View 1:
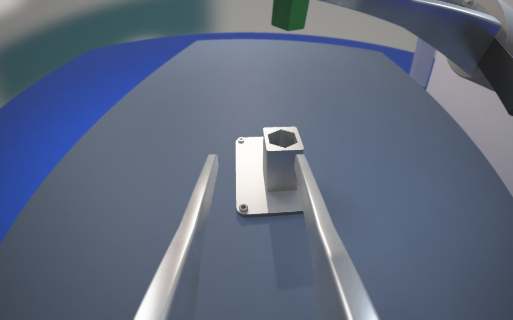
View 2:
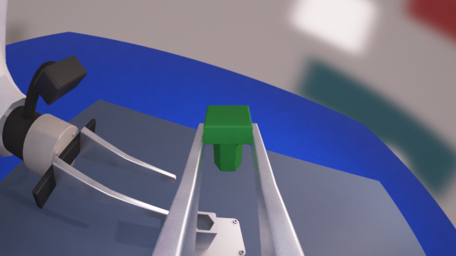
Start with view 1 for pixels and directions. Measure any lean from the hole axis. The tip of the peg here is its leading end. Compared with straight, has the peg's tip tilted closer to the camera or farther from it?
Farther from the camera.
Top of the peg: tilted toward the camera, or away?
Toward
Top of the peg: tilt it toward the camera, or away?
Away
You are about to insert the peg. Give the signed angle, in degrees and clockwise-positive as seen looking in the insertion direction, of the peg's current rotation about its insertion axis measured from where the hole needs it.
+8°
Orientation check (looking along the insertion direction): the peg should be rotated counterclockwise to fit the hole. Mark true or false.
True
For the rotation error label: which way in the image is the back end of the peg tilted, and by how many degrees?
Right, 5°
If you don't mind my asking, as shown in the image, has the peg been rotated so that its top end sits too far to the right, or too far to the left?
Its top end sits 5° too far to the right.
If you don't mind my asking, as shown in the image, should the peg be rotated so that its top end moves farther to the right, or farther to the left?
Its top end should move 5° farther to the left.
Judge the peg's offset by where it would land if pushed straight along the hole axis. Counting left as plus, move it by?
-1 mm
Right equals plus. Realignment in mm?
1 mm
